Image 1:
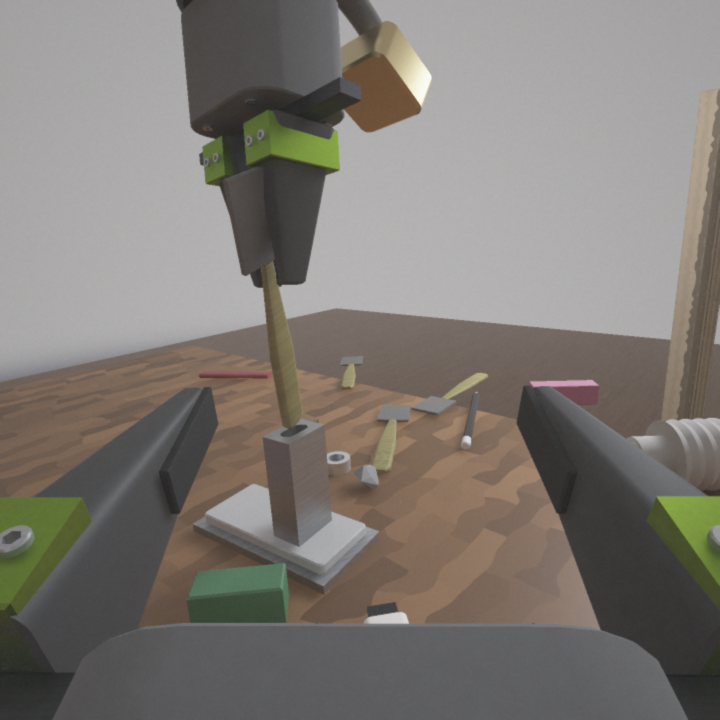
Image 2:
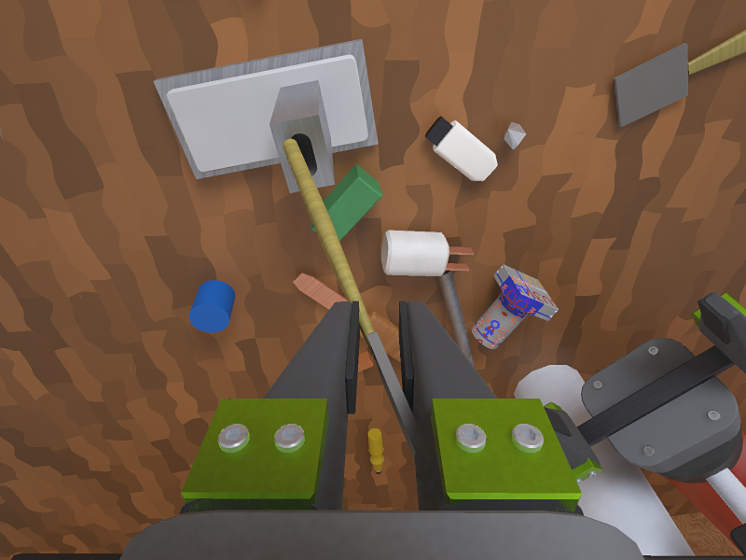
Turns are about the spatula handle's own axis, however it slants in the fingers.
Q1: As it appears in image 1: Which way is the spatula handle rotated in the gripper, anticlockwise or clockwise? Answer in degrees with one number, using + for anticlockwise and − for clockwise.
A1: 8
